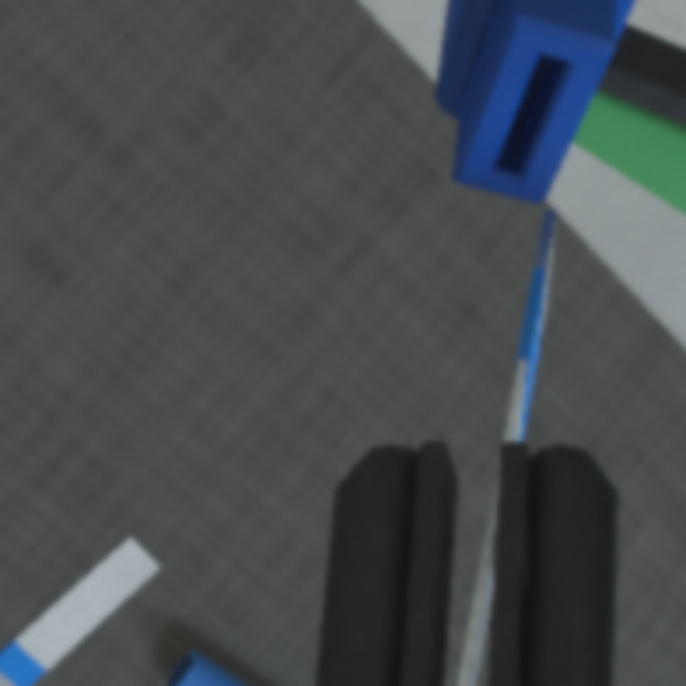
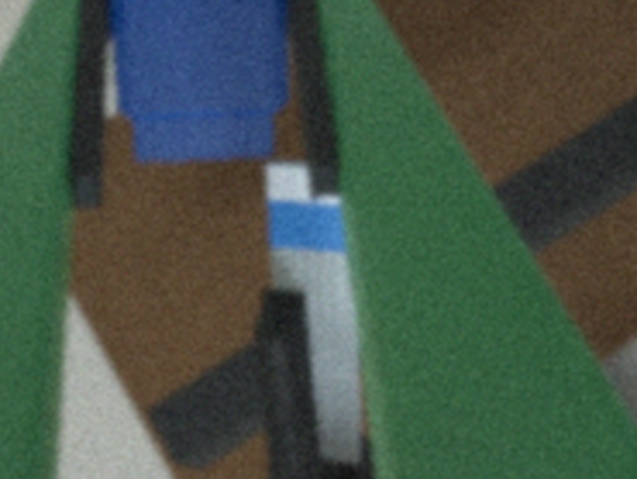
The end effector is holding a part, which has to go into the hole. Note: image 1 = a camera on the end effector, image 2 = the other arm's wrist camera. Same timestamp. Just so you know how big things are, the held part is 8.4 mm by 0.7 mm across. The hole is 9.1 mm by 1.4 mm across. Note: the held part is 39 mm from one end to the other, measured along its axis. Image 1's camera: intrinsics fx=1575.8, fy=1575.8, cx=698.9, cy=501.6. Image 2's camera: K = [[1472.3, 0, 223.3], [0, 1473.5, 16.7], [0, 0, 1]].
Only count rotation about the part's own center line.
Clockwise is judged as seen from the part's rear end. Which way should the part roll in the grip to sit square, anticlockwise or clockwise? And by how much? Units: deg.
8° anticlockwise
